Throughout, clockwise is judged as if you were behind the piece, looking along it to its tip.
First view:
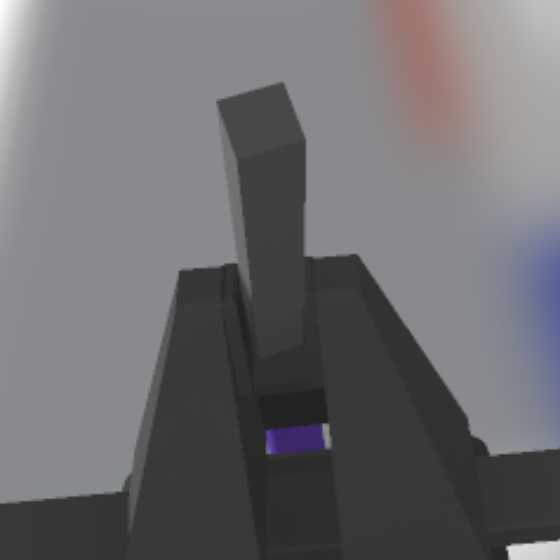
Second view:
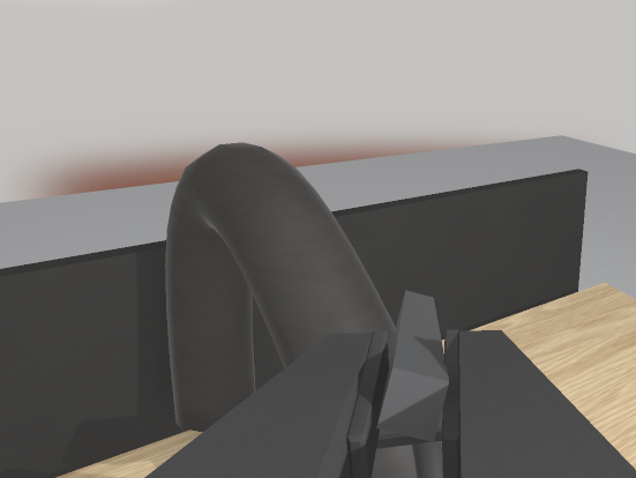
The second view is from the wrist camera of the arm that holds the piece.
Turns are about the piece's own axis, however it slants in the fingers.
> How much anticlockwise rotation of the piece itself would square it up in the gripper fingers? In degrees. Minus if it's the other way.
16
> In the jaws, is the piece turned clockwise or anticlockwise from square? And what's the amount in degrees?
16 degrees clockwise
